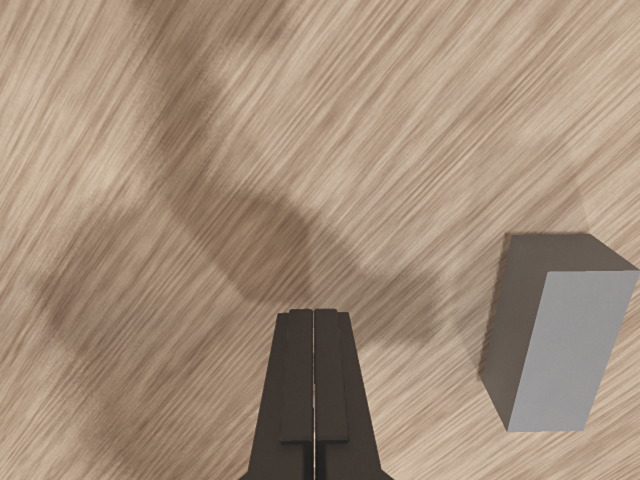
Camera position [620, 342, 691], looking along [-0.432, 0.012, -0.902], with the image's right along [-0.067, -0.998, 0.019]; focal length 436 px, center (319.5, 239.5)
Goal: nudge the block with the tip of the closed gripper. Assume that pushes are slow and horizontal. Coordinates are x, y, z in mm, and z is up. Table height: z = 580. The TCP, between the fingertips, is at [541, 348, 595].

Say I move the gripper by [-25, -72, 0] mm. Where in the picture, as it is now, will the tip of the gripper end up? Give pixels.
[558, 398]

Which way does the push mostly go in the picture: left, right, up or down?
right

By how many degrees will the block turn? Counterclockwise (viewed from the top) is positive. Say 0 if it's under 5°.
46

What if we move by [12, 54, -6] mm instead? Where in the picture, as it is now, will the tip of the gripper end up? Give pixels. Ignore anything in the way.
[116, 310]

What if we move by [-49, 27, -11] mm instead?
[247, 443]

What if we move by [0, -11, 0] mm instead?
[352, 344]
